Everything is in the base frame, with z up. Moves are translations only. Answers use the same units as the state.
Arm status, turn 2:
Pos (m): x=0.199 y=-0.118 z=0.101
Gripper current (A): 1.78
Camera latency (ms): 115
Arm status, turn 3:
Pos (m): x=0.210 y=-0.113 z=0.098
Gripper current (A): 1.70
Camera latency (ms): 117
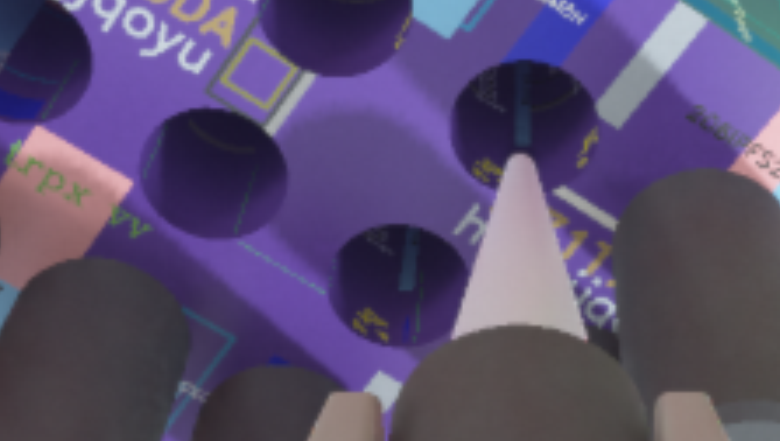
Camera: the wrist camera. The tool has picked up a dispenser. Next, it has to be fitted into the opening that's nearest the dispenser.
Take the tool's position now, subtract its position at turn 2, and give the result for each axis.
x=0.011 y=0.005 z=-0.003
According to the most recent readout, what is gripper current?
1.70 A
